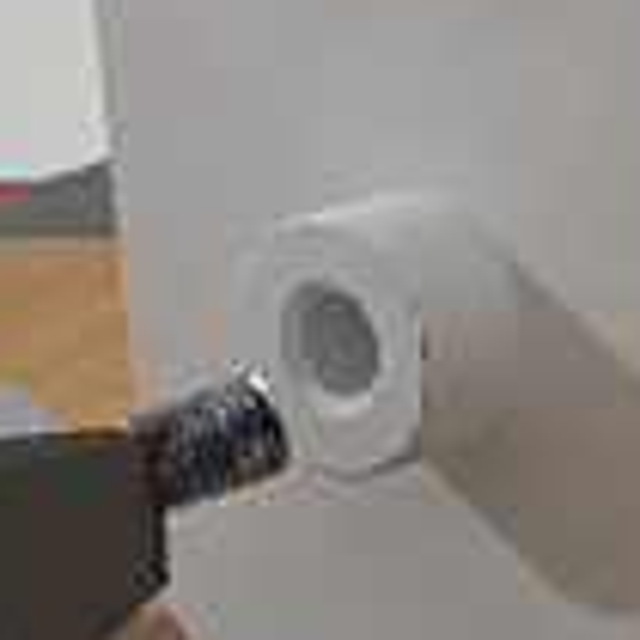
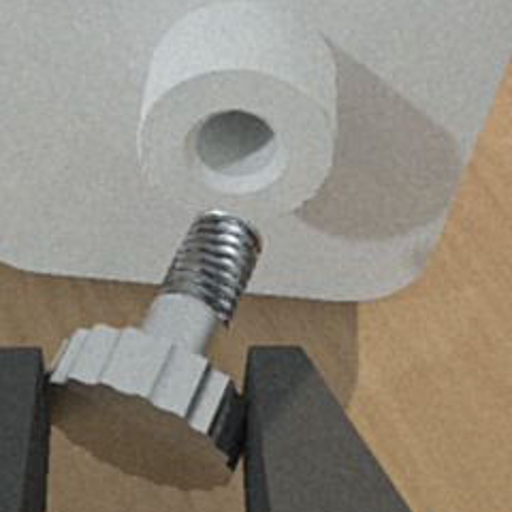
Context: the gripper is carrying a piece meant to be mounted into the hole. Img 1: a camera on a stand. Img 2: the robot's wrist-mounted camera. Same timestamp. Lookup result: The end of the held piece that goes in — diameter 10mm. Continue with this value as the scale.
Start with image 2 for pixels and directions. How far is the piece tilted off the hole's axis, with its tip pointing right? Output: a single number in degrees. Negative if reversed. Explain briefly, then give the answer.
Tip at [228, 234]
30 mm back along its center line: [136, 432]
If it were straight, that would be at [208, 434]
The difference has a component of 73.7 px left
At about 9.02 px/mm, that's 73.7 / 9.02 = 8.2 mm
Its back end leans asin(8.2 / 30) = 16° that way, so its tip points right
Answer: 16

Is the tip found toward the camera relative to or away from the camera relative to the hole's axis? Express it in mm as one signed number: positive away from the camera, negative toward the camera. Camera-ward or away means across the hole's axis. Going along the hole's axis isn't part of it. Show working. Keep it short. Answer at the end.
Image 2: tip at [228, 234], hole at [235, 153]
Image 1: tip at [265, 424], hole at [328, 349]
Let g be the gap along the axis, d the offset away from image 2's camera, and s the offset to the right in image 2
s ≈ 0.1 mm
In image 2 it looks 9.9 mm out along the axis: 0.65 g + 0.76 d = 9.9
In image 1 it looks 5.1 mm across the axis (down is positive): 0.96 d + 0.28 s = 5.1
Solving: g = 9.1 mm, d = 5.3 mm
Answer: 5.3

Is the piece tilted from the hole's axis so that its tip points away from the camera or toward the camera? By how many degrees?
toward, 7°
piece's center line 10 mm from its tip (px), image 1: [172, 457]
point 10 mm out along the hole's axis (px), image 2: [229, 208]
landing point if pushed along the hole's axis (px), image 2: [233, 184]
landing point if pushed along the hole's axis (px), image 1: [334, 402]

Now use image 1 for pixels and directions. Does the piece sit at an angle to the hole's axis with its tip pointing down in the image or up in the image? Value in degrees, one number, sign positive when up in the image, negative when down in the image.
2
